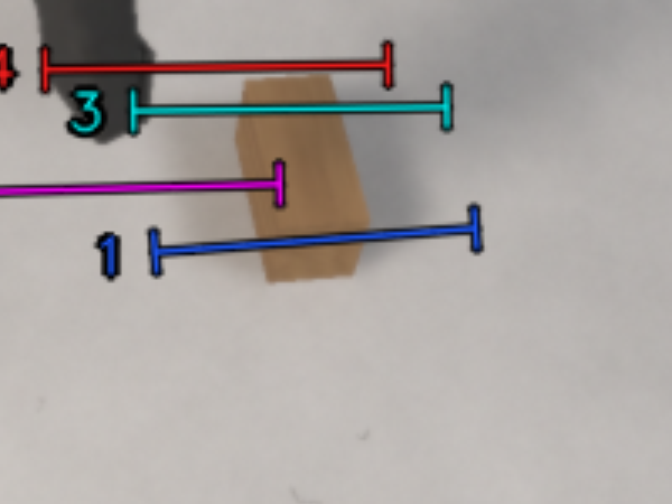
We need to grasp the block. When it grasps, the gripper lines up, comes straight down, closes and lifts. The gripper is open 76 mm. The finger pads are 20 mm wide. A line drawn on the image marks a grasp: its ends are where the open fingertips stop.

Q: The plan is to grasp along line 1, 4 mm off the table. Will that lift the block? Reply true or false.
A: true
